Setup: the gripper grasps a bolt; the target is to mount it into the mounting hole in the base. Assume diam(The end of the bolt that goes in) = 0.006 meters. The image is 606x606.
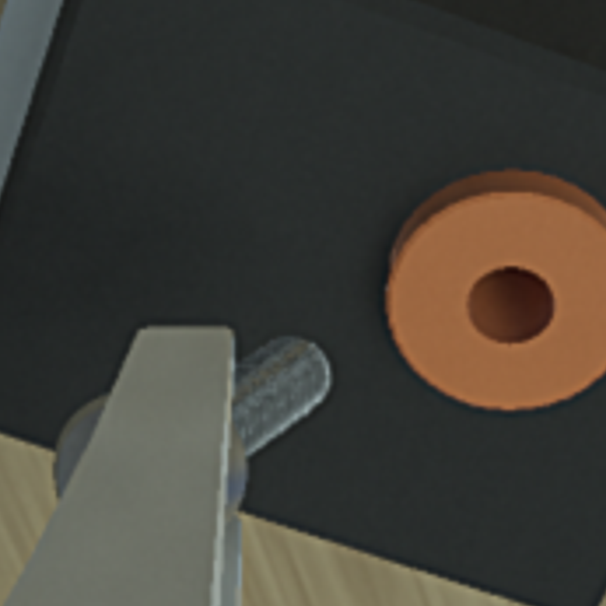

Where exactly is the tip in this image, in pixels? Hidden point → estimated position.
(294, 373)

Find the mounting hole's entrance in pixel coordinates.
(510, 305)

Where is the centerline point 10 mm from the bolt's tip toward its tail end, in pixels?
(247, 405)

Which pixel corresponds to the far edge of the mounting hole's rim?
(507, 344)

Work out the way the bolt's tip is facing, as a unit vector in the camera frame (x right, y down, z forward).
[0.27, -0.19, 0.94]

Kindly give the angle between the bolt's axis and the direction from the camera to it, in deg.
24

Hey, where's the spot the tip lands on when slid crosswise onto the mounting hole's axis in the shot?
(514, 441)

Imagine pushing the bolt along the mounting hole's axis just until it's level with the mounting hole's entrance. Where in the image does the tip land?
(313, 242)

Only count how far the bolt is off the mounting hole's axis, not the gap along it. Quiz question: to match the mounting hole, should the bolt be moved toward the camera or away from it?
Away from it

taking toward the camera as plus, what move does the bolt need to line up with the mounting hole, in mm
-4.9 mm

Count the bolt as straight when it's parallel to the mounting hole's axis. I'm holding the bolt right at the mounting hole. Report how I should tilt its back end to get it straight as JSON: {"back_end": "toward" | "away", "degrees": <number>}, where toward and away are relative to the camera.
{"back_end": "away", "degrees": 16}

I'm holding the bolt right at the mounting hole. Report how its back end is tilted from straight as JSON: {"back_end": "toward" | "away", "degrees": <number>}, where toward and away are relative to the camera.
{"back_end": "toward", "degrees": 16}

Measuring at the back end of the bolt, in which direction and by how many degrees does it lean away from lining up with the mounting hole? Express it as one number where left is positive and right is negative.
+16°

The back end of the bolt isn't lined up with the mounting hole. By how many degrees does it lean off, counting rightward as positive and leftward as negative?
-16°

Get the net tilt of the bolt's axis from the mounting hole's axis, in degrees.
22
